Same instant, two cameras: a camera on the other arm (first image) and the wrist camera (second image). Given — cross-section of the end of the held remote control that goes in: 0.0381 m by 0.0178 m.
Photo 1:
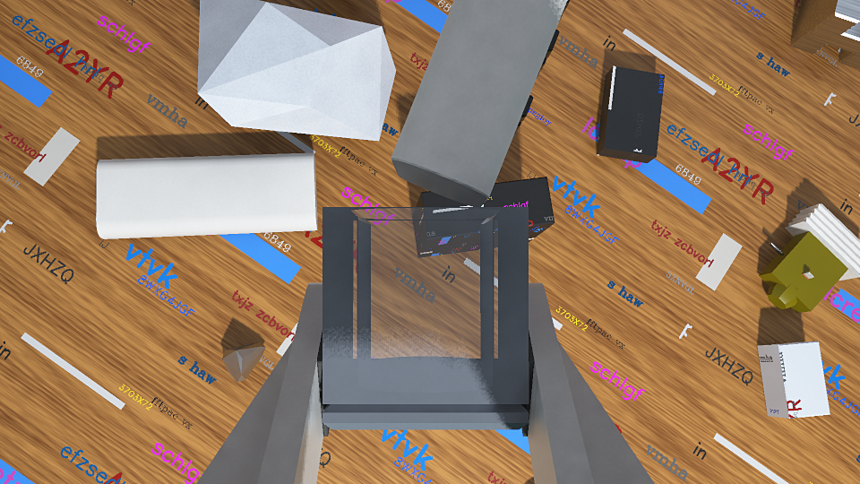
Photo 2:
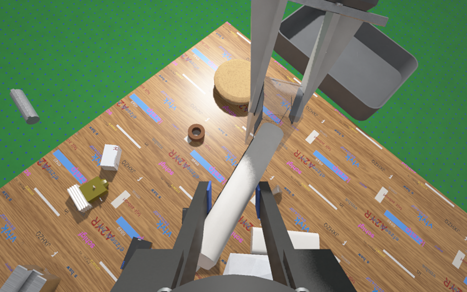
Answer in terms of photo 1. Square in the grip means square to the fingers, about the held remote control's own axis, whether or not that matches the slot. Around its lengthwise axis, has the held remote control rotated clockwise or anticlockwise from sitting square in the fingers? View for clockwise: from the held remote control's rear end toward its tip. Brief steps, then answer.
Across its tip, its midline runs from [393, 168] to [484, 204]
Square in the fingers, that would run from [394, 167] to [482, 204]
So it's rolled about 14° clockwise
Final answer: clockwise
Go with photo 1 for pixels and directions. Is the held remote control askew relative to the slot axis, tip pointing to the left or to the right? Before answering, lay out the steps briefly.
Tip at [438, 186]
30 mm back along its center line: [499, 34]
If it were straight, that would be at [438, 22]
The difference has a component of 60.5 px to the right
At about 5.45 px/mm, that's 60.5 / 5.45 = 11.1 mm
Its rear end leans asin(11.1 / 30) = 22° that way, so its tip points to the left
Final answer: left
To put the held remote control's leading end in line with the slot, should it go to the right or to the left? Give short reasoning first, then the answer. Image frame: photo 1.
Tip at [438, 186], slot at [425, 214]
Gap along the axis ≈ 5.3 mm
Pushed straight in, it lands at [438, 215]
Its miss has a component of 13.3 px to the right
Scale that way ≈ 5.49 px/mm
Offset = 13.3 / 5.49 = 2.4 mm
Final answer: left
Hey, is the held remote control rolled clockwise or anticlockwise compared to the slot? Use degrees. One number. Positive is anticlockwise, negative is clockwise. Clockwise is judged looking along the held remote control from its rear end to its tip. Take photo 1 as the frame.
-1
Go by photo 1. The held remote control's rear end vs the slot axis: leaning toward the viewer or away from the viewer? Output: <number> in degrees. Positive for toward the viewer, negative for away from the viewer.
0
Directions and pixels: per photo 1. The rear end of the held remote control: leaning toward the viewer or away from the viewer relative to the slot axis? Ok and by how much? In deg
0 deg
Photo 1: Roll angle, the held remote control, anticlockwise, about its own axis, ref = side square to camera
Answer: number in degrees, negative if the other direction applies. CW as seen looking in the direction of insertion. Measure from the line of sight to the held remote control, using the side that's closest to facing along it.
-2
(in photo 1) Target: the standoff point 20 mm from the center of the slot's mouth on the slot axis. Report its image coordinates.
[425, 104]
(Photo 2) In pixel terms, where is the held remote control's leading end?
[267, 138]
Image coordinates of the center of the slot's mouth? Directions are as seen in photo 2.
[271, 132]
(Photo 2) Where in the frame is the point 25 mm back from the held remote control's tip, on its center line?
[253, 162]
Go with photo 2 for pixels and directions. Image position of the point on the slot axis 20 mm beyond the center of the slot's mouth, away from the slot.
[270, 154]
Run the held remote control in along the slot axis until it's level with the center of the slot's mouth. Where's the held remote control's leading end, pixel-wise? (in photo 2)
[267, 132]
